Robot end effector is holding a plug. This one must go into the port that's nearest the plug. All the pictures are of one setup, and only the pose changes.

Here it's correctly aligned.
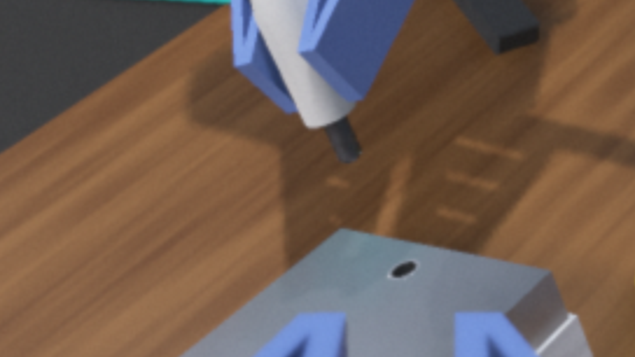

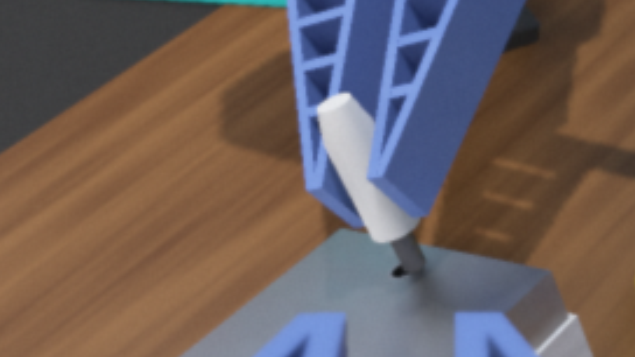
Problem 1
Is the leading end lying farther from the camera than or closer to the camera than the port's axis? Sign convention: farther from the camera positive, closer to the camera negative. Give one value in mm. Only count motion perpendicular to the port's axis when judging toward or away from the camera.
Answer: -2.5
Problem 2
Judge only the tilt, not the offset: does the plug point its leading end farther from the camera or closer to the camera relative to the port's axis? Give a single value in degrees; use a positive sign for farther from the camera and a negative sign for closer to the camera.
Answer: -1

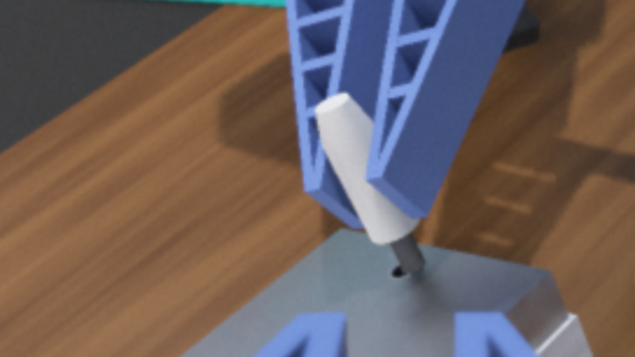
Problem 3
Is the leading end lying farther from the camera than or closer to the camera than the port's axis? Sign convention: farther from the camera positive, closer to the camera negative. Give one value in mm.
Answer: -3.9
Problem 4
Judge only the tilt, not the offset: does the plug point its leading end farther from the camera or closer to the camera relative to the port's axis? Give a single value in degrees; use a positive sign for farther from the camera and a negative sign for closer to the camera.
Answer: -1

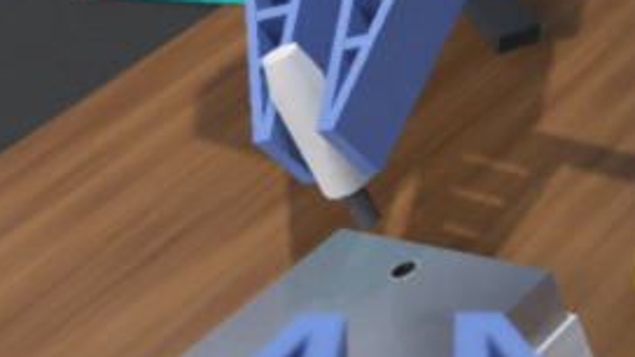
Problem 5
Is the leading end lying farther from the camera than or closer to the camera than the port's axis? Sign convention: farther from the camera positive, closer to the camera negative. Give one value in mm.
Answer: -1.3

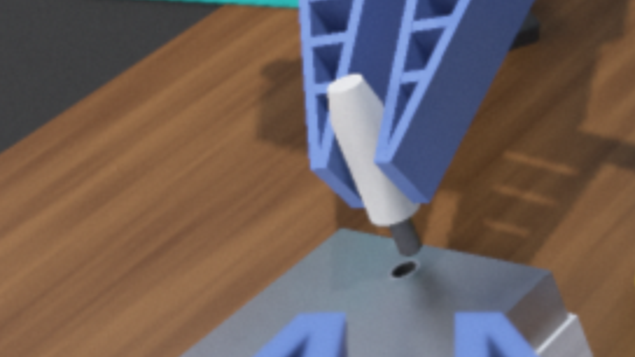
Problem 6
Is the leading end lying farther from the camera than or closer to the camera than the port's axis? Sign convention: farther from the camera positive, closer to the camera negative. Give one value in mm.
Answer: +0.9
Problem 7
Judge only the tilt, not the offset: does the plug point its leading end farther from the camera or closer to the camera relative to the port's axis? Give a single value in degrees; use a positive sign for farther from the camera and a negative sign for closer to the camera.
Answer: +2

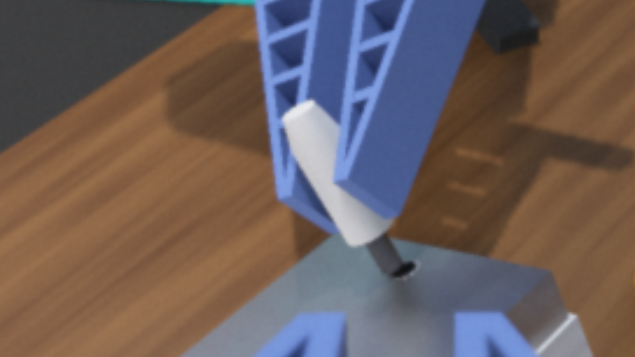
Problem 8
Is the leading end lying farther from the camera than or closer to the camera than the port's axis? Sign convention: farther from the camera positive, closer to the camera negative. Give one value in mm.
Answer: +1.4
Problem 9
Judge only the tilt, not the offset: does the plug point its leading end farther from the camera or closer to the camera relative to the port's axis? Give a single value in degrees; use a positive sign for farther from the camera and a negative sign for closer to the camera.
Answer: -4

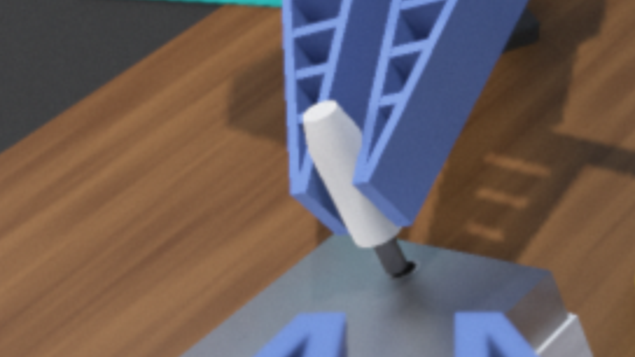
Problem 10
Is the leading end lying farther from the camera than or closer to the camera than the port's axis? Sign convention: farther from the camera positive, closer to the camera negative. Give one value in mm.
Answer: +0.9
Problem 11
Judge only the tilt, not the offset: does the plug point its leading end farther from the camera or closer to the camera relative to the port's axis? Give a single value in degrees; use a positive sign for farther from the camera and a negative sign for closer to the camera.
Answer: +4
